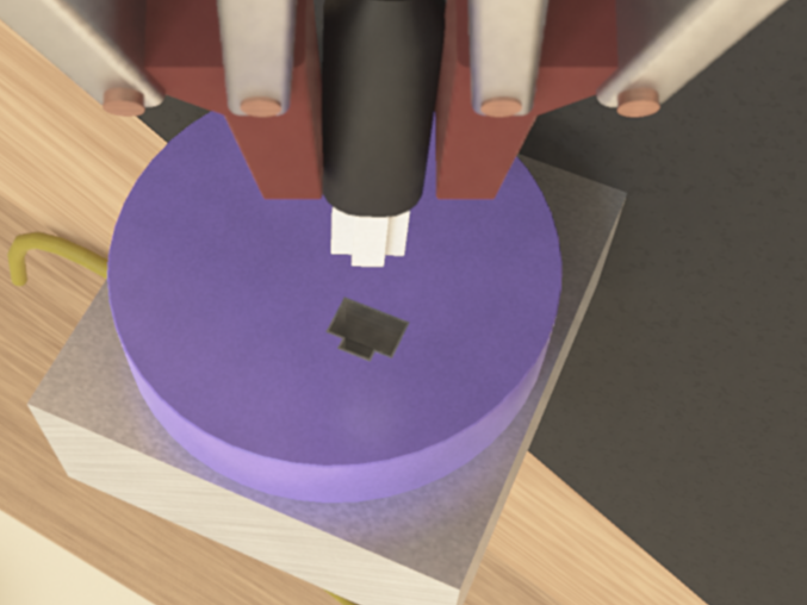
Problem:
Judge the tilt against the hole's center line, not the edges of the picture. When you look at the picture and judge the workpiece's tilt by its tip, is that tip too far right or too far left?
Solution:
The tip is too far left.

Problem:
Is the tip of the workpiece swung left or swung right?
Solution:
It's swung left.

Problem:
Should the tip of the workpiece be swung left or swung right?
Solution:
It should be swung right.

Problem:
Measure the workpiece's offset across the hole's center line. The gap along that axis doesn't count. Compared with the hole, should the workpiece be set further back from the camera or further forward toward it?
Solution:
Further forward

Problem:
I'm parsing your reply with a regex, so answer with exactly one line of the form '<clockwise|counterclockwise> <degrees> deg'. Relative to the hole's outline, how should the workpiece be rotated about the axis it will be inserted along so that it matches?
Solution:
clockwise 24.0 deg

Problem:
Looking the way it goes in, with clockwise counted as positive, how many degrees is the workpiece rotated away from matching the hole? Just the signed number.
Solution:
-24.0

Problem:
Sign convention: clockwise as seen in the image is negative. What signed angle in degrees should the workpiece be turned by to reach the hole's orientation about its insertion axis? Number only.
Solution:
-24.0
